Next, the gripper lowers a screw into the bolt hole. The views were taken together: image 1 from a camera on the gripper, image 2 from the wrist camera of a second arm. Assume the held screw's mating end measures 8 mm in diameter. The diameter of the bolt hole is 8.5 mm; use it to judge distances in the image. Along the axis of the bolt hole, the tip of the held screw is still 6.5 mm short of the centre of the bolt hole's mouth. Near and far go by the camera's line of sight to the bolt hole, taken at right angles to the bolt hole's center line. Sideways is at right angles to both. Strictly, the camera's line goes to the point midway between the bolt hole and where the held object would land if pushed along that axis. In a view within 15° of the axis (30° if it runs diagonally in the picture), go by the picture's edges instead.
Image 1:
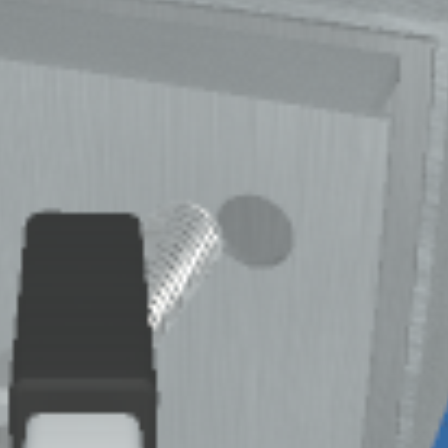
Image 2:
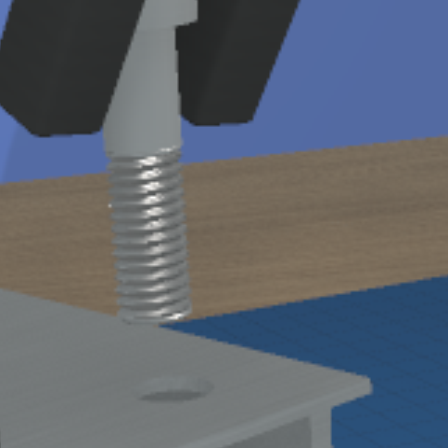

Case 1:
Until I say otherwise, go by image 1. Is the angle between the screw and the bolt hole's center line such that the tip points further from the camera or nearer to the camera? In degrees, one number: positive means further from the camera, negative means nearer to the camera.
-1
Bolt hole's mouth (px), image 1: [254, 232]
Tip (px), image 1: [187, 234]
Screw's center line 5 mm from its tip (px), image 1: [168, 259]
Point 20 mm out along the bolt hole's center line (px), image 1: [181, 337]
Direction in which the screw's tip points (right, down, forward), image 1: [0.43, -0.45, 0.78]
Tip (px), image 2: [155, 315]
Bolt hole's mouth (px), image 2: [171, 388]
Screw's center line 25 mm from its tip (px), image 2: [137, 71]
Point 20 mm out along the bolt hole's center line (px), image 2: [161, 195]
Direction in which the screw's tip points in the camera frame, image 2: [0.11, 0.94, 0.31]
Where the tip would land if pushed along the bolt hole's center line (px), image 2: [158, 374]
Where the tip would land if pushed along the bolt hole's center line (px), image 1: [211, 203]
